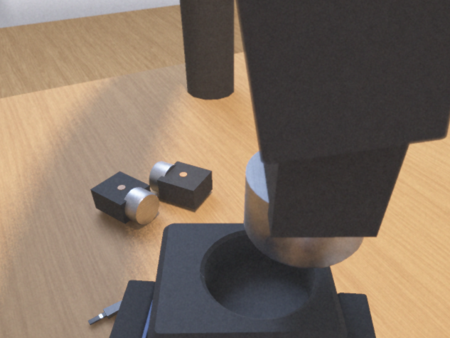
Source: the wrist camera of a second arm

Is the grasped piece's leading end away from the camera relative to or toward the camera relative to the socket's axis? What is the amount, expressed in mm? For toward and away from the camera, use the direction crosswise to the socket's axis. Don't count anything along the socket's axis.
3.1 mm away
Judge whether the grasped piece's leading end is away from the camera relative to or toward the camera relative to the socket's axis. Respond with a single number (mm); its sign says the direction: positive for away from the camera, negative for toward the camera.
3.1
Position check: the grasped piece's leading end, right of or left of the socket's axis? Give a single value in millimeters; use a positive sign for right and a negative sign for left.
9.0
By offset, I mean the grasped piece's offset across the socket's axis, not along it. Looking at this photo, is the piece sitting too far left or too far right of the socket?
It's sitting too far right.
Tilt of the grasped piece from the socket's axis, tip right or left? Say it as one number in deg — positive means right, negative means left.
0.2
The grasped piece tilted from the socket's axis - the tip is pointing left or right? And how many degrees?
0.2 degrees right
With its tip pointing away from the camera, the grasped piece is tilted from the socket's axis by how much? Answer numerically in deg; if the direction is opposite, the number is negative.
-0.5
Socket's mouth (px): [259, 269]
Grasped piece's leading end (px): [302, 226]
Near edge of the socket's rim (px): [251, 314]
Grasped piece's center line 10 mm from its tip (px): [308, 192]
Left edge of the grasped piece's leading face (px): [247, 219]
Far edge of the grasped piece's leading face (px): [305, 193]
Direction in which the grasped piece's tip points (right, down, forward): [-0.02, 0.73, 0.69]
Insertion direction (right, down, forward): [-0.02, 0.72, 0.69]
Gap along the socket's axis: 13.6 mm
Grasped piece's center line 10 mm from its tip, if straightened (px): [308, 192]
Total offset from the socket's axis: 9.5 mm
